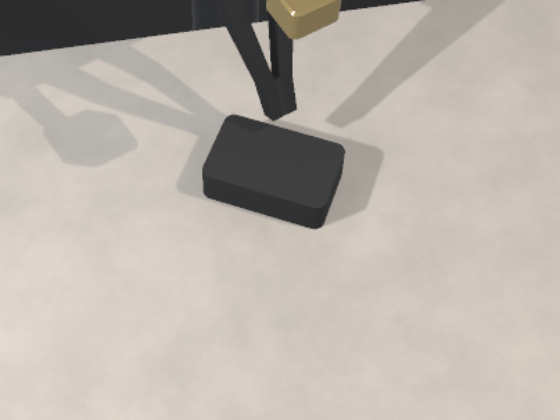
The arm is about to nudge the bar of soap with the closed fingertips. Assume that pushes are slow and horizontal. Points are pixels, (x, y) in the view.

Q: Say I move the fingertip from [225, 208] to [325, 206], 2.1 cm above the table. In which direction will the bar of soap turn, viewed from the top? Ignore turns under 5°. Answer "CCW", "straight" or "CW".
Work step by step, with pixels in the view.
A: In the view, it goes mostly right.
The center of mass is at [273, 170]. Projected to the push's height, it's at [274, 163].
The push's line passes below the center of mass.
Pushing right, below the center of mass, turns it counterclockwise.
Answer: CCW
